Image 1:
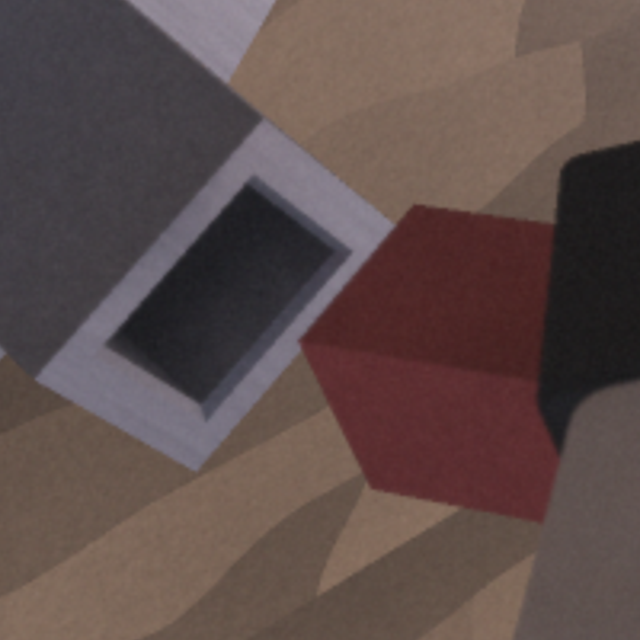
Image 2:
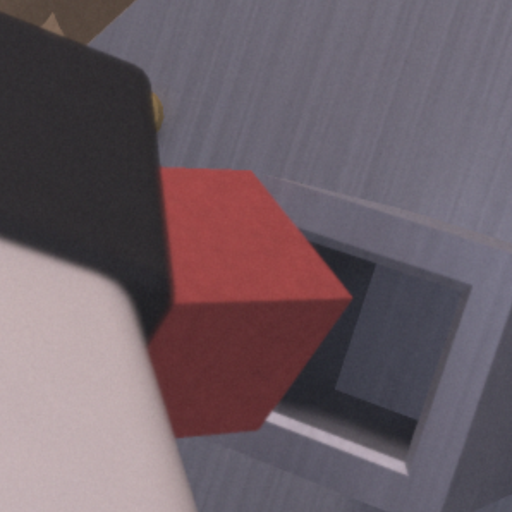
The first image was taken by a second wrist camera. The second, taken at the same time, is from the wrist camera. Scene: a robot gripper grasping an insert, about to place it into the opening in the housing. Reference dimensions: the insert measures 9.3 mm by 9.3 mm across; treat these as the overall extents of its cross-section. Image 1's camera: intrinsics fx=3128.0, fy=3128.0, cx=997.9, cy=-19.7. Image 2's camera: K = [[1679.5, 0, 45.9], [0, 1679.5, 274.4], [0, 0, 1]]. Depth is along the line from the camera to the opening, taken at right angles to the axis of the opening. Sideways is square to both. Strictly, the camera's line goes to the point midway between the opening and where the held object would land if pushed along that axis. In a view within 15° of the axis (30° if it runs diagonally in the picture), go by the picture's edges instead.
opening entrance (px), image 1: (228, 301)
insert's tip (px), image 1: (386, 345)
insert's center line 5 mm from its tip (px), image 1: (472, 359)
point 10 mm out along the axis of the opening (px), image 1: (367, 425)
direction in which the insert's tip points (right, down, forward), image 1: [-0.87, -0.08, 0.48]
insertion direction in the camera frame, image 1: [-0.73, -0.51, 0.44]
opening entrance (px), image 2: (346, 347)
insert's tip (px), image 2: (259, 300)
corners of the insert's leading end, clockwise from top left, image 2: (256, 170), (357, 297), (263, 430), (172, 302)
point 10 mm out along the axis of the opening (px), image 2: (289, 349)
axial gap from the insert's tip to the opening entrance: 7 mm
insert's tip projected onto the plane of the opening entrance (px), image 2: (301, 302)
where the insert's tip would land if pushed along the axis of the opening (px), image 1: (288, 260)
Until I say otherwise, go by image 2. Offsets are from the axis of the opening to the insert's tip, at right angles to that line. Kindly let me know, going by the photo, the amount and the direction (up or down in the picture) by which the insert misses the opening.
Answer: Up, 2 mm
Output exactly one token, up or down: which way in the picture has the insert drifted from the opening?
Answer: up
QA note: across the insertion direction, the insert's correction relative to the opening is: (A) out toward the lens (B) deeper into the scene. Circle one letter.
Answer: A
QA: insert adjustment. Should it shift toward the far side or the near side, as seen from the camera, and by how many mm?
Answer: Near side, 2 mm
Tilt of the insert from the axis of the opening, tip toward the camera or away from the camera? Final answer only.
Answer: toward
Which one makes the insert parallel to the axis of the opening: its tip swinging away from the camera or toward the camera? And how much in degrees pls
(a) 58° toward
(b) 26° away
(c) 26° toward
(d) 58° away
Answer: b
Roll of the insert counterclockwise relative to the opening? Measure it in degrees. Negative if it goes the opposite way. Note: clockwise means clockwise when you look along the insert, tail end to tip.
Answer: -25
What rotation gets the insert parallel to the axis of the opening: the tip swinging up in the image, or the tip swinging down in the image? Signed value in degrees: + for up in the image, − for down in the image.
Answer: -2
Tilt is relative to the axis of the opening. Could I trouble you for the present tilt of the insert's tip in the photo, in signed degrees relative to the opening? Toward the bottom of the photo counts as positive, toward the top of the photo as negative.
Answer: -2°
